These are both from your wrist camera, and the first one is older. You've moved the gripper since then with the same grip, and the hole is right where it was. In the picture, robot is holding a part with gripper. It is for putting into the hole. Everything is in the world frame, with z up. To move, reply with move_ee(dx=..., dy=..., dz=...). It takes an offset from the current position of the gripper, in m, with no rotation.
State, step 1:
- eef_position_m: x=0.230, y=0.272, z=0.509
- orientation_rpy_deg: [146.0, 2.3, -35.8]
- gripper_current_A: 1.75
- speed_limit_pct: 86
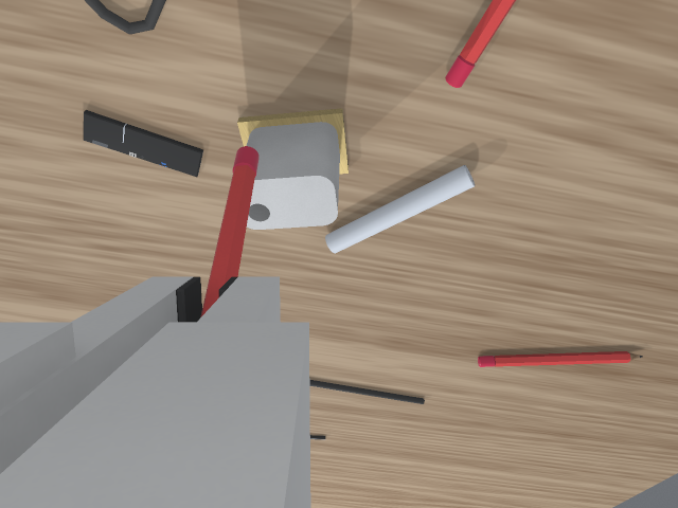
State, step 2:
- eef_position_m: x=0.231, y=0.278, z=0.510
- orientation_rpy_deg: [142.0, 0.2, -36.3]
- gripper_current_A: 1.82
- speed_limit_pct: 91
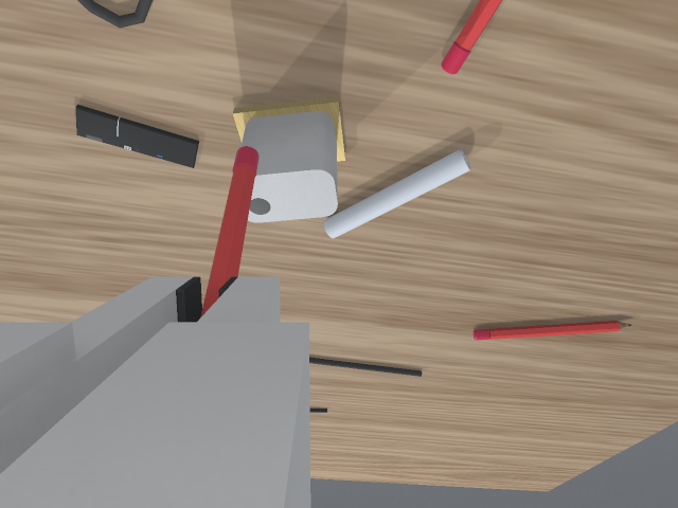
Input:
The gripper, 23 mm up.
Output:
move_ee(dx=0.000, dy=0.000, dz=0.023)
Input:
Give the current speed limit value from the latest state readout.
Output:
91%
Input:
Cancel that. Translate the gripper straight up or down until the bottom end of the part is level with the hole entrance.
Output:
move_ee(dx=0.000, dy=0.000, dz=-0.010)
